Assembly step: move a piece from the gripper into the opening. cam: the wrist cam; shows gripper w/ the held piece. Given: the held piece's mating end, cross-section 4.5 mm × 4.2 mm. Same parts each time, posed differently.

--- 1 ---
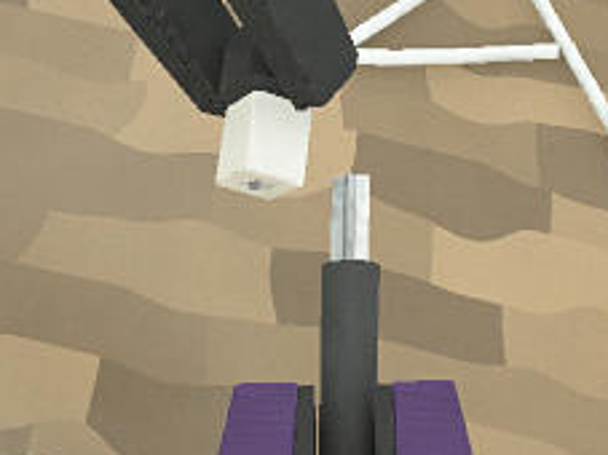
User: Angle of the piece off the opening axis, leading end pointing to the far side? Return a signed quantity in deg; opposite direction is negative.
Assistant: -3
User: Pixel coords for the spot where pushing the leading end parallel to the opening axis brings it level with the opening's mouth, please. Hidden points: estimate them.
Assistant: (355, 140)
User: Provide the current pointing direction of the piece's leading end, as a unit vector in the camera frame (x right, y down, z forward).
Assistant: [0.02, -0.89, 0.46]
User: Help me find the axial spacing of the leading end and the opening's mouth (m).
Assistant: 0.0046

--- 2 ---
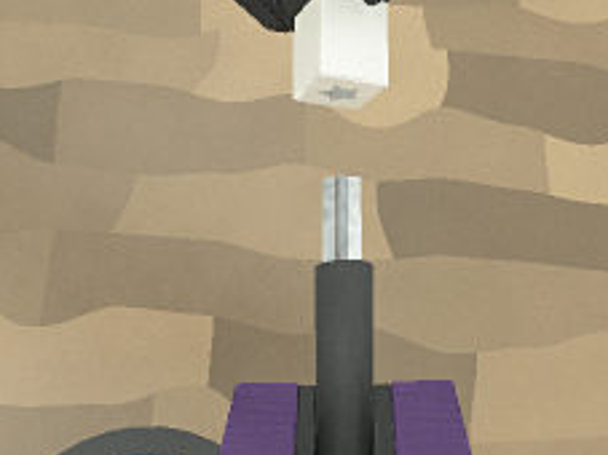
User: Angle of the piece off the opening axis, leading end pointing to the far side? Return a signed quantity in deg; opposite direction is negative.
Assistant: 0
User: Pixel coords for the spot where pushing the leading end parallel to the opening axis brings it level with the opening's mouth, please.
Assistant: (342, 93)
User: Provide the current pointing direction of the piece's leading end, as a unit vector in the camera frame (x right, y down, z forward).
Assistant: [-0.02, -0.88, 0.48]
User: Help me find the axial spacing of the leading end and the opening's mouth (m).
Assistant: 0.0108

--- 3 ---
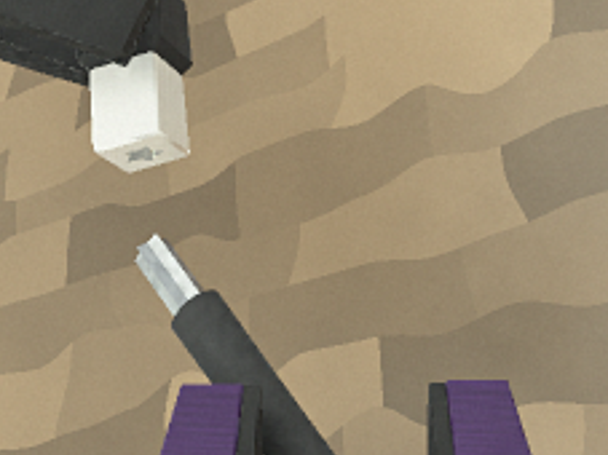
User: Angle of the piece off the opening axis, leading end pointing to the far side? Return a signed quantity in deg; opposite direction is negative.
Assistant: 13
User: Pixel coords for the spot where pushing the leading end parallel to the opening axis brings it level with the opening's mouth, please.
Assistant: (142, 151)
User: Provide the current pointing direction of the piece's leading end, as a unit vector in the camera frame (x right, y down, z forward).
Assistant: [-0.62, -0.59, 0.52]
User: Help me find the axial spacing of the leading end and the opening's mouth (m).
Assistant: 0.0123

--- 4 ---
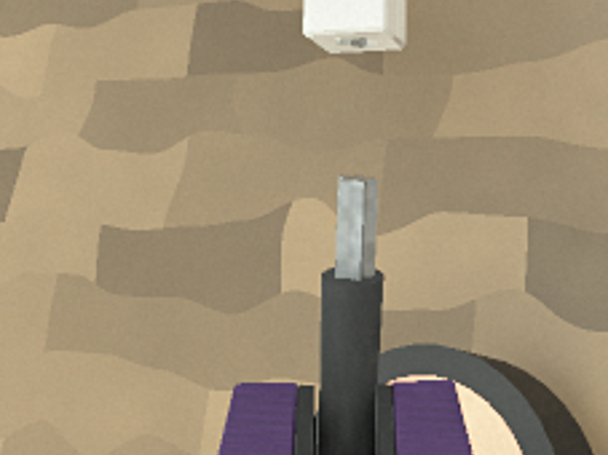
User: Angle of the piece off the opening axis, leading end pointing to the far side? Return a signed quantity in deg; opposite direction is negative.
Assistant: -18
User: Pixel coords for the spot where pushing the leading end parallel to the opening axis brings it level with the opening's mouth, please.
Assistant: (357, 46)
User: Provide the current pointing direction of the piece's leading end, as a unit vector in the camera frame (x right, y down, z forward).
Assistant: [0.04, -1.00, 0.01]
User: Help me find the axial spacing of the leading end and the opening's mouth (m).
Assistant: 0.0143

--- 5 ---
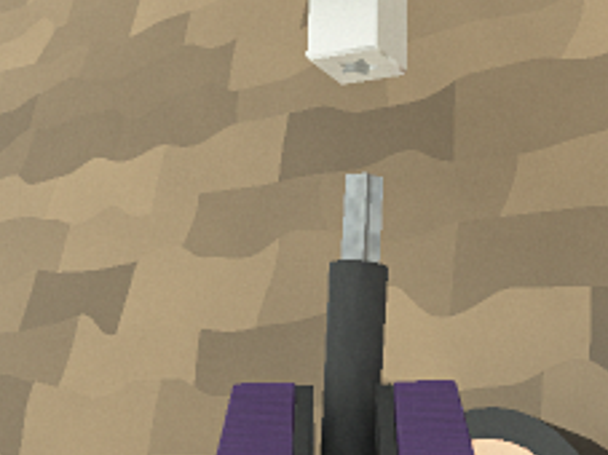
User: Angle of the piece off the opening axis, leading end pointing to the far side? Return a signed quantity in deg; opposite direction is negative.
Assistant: -2
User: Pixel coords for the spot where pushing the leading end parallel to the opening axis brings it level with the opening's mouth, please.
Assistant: (364, 81)
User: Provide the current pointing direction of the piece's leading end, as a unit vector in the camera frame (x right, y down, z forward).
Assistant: [0.05, -0.90, 0.43]
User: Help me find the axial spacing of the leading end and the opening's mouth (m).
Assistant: 0.0119
